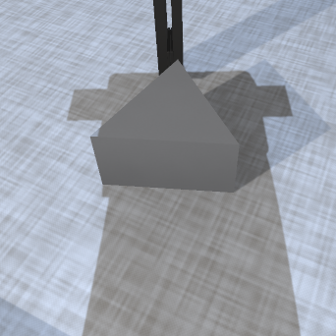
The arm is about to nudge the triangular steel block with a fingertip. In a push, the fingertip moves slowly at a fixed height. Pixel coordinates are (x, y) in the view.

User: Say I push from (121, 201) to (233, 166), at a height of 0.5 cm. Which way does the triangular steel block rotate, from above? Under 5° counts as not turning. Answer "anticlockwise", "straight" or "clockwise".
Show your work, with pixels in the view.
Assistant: In the view, it goes mostly right.
The center of mass is at (170, 135). Projected to the push's height, it's at (171, 151).
The push's line passes below the center of mass.
Pushing right, below the center of mass, turns it counterclockwise.
Answer: anticlockwise
